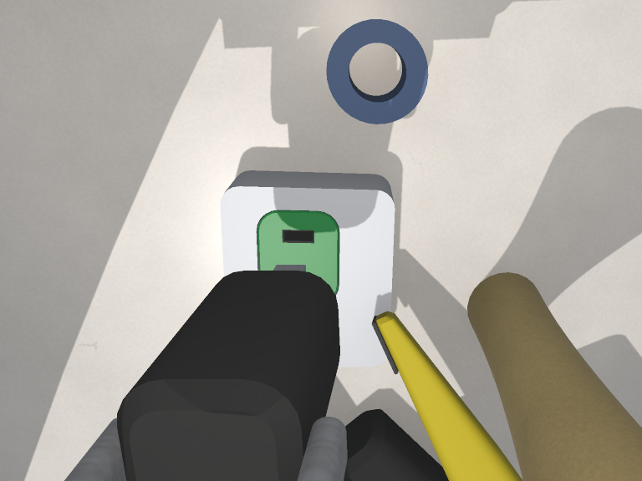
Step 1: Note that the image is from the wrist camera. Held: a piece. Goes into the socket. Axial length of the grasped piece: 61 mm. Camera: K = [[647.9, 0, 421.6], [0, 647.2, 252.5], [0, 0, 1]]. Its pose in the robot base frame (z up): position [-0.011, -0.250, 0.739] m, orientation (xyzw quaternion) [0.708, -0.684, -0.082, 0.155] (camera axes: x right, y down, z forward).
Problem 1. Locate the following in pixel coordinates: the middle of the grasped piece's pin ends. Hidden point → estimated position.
(293, 294)
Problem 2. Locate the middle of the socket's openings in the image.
(298, 258)
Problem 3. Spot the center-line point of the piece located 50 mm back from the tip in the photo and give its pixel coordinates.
(230, 424)
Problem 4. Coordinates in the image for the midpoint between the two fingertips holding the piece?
(229, 443)
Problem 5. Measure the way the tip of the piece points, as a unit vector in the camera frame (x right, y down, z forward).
[0.00, -0.33, 0.95]
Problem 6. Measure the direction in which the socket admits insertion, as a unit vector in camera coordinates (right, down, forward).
[-0.10, -0.33, 0.94]
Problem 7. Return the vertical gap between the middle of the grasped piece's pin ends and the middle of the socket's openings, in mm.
32 mm
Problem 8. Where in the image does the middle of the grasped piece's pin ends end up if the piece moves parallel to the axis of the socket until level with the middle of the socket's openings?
(304, 246)
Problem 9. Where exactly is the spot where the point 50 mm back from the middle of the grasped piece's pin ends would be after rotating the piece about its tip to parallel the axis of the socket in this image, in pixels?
(263, 426)
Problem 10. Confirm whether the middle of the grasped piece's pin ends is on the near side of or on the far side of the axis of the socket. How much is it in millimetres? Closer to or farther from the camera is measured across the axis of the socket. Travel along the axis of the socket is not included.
near side, 4 mm
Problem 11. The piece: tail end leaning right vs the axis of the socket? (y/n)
no
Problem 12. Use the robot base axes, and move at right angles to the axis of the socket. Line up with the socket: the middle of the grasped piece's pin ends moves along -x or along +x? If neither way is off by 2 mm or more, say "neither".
-x
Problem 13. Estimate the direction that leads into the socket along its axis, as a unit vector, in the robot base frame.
[0.00, 0.00, -1.00]
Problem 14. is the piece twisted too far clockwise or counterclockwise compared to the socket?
counterclockwise
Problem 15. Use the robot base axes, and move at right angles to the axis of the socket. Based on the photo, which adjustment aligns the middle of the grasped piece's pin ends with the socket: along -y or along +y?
+y
